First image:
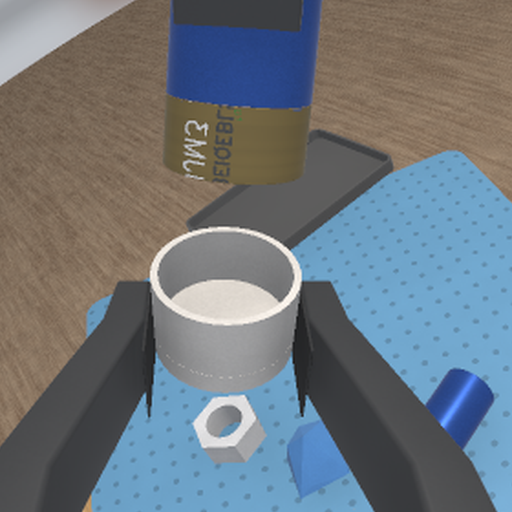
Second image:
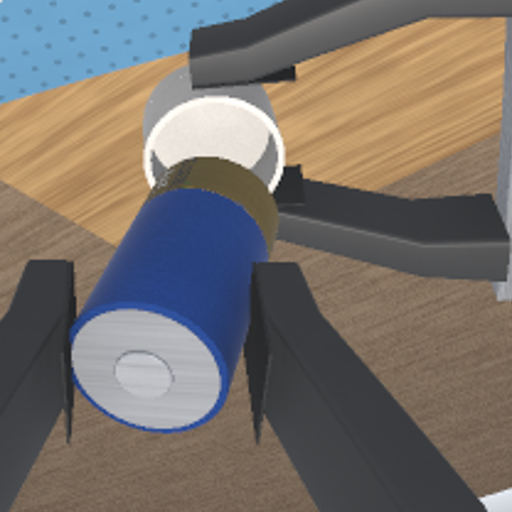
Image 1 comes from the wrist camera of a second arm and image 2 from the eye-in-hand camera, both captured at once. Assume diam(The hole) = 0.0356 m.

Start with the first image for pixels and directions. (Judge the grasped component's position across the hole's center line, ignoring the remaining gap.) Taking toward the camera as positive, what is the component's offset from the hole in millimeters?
-2.4 mm

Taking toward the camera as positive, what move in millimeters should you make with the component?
2.4 mm

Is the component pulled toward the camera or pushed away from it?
pushed

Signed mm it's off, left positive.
-1.1 mm

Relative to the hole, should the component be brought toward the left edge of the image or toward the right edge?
It should be brought toward the left edge.

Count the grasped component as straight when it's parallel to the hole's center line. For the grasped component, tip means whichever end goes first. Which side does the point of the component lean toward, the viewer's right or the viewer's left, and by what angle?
The viewer's left, 3°

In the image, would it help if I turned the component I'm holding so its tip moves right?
Yes

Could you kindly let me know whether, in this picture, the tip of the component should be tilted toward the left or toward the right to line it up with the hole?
The tip should be tilted toward the right.

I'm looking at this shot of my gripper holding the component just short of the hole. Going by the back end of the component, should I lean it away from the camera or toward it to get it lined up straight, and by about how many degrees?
Toward the camera, 16°

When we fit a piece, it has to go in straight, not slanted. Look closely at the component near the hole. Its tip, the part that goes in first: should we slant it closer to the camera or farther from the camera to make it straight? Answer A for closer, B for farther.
B
